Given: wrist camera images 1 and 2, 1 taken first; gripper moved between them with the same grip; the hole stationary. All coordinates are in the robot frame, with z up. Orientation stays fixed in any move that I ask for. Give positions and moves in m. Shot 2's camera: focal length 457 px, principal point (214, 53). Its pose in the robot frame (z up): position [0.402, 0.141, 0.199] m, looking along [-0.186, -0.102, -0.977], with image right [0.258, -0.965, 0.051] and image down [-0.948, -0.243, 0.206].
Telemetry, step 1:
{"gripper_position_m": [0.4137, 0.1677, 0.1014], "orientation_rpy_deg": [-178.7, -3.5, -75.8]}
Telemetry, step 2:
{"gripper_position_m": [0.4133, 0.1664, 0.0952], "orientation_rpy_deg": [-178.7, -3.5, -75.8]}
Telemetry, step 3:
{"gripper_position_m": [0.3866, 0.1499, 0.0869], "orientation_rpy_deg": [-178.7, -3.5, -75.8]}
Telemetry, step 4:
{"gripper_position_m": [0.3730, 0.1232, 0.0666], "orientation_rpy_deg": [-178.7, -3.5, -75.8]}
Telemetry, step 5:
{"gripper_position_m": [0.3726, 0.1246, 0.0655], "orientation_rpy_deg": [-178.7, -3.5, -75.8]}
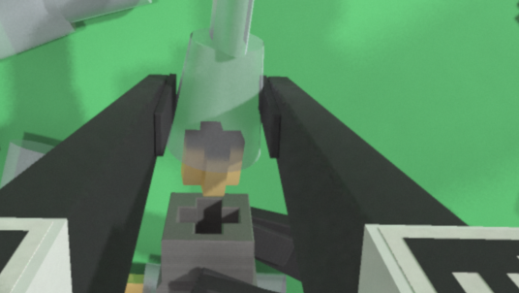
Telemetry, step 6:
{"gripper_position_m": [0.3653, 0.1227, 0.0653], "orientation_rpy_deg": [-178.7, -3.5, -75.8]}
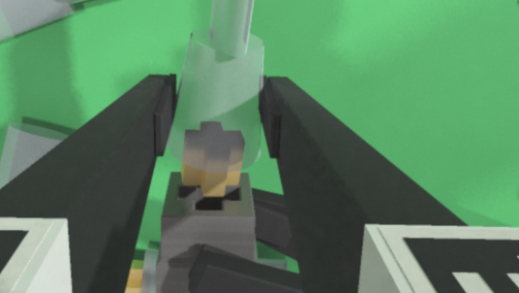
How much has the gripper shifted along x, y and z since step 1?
[-0.0484, -0.0450, -0.0361]
